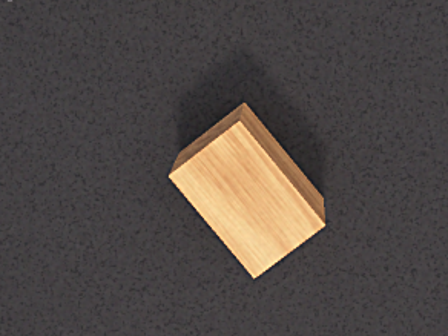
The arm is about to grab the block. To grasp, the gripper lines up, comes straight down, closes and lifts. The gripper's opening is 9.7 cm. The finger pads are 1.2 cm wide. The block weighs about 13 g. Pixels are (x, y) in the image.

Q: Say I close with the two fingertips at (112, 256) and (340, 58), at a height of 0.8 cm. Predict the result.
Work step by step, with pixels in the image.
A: Way in: clear.
The fingers overlap it by 1.1 cm from their tips.
Width at the pads: 2.7 cm
Once gripped, the pads press on it head-on.
Weight: about 13 g
Center of mass: (249, 187), 1.2 cm horizontally from the middle of where it's gripped
The pads can hold that.
Answer: It's held firmly, and lifts cleanly.
